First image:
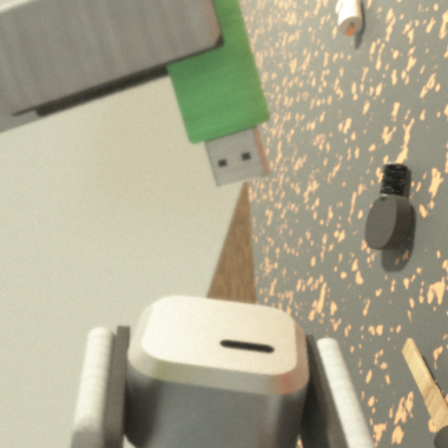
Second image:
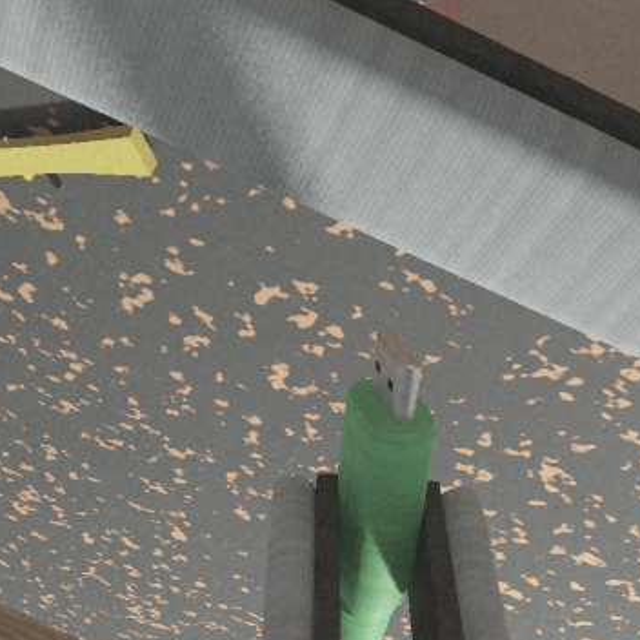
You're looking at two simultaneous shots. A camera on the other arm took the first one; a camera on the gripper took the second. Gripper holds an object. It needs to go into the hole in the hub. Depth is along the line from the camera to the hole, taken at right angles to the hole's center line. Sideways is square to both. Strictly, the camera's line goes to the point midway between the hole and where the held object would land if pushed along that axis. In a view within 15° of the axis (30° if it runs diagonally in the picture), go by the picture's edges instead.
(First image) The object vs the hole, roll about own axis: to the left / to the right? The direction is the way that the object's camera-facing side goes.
Left

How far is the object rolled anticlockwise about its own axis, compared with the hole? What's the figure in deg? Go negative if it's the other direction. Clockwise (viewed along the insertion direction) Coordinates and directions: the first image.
-18

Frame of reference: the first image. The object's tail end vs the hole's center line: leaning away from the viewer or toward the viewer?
Away

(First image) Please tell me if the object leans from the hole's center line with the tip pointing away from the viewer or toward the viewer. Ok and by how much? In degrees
Toward, 12°

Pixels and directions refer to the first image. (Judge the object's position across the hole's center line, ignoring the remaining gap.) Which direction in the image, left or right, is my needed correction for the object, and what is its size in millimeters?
Right, 3 mm

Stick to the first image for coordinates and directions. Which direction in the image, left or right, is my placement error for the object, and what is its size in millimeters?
Left, 3 mm

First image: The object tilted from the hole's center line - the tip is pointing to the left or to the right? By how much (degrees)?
Right, 23°

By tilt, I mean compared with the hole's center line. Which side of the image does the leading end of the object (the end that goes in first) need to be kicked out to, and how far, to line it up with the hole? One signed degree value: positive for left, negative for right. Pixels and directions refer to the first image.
23°

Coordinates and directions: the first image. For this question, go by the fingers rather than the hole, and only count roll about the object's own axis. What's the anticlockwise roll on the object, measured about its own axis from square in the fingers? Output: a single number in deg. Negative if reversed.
-18
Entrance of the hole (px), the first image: (247, 346)
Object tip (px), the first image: (243, 181)
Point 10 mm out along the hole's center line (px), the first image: (254, 288)
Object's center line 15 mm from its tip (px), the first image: (214, 77)
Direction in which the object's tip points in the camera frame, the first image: [0.29, 0.95, 0.13]
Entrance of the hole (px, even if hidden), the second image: (499, 129)
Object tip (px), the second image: (399, 346)
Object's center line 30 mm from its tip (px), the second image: (368, 574)
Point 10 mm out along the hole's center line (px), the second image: (457, 211)
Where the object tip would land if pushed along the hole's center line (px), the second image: (501, 157)
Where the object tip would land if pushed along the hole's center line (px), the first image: (224, 343)
